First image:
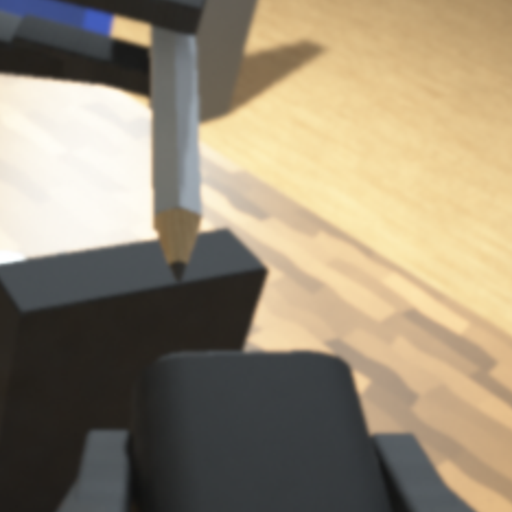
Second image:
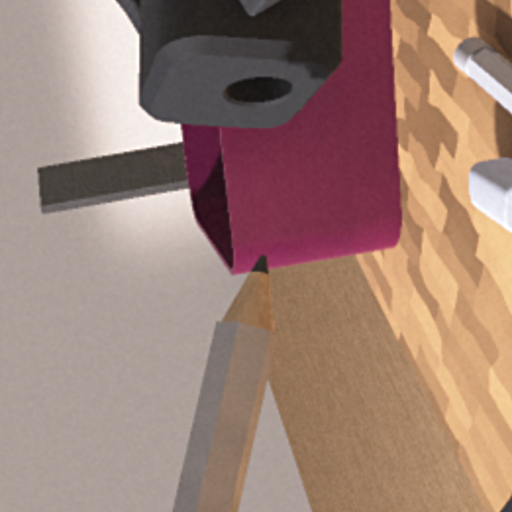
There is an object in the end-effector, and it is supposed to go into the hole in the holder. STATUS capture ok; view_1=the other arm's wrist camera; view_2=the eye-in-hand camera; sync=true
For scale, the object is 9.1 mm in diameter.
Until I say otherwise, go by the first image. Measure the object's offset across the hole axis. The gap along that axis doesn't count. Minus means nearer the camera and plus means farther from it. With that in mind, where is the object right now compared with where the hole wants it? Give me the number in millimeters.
-0.9 mm
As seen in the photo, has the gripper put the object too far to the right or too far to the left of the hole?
It has put it too far to the left.
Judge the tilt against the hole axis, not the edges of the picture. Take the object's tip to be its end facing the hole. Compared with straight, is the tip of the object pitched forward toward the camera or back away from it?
The tip is pitched back away from the camera.
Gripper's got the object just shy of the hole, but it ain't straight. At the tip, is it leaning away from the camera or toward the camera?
Away
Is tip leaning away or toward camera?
away
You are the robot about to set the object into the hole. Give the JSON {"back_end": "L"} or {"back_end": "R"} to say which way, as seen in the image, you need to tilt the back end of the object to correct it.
{"back_end": "L"}
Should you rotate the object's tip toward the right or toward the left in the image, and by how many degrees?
Toward the right, 5°
